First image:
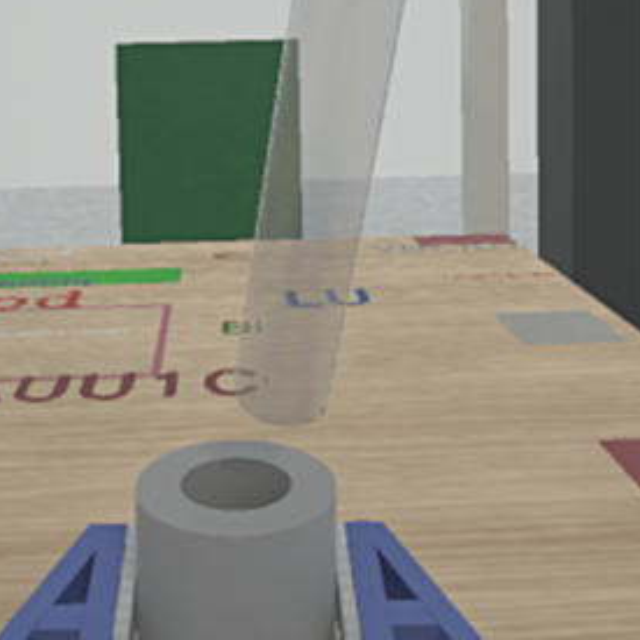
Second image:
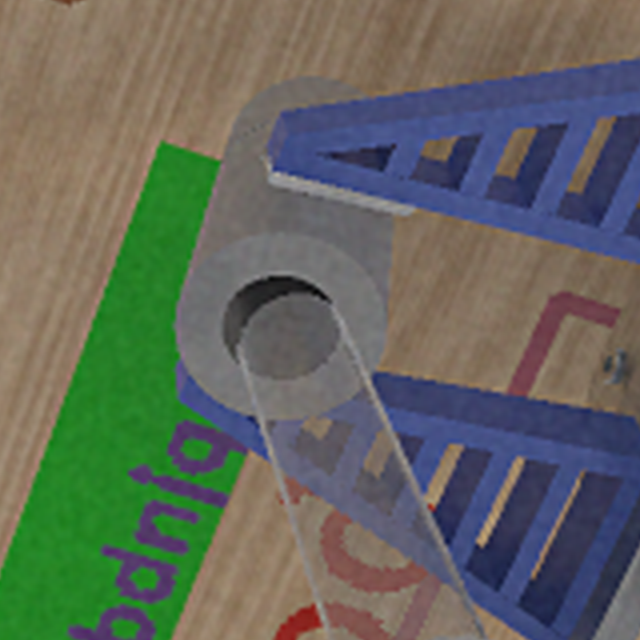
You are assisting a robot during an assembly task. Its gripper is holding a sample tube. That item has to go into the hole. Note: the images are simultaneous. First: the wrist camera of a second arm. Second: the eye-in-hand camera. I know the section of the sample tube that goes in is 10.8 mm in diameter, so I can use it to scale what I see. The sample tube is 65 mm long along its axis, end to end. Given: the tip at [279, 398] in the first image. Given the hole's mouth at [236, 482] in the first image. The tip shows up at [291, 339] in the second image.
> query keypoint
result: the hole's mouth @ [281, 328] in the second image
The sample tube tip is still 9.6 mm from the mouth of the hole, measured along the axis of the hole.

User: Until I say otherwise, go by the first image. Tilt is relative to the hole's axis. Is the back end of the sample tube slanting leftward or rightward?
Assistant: It slants rightward.

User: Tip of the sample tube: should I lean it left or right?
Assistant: Right.

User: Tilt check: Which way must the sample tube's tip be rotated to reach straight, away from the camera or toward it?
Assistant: The tip must be rotated 14° toward the camera.

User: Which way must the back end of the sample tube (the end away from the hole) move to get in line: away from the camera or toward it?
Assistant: Away from the camera

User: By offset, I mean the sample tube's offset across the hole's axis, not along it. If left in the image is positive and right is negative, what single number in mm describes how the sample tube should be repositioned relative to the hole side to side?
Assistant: +4.9 mm
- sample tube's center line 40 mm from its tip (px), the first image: [339, 51]
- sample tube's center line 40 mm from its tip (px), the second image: [387, 589]
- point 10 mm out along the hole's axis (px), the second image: [271, 381]
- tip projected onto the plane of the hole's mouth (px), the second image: [299, 290]
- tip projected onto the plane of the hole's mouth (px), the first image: [280, 483]

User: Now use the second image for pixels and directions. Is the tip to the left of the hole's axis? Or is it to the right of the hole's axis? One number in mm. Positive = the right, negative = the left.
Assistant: 1.2

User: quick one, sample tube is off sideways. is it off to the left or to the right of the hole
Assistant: to the right

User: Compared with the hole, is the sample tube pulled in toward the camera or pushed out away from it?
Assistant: Pulled in

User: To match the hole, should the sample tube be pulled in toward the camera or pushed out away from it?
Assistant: Pushed out
